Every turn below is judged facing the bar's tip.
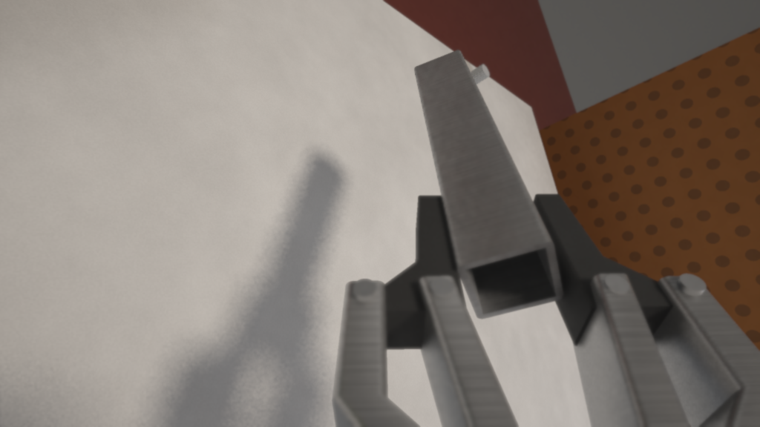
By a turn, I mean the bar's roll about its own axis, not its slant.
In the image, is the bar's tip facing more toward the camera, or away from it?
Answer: away

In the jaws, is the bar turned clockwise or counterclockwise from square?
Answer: clockwise
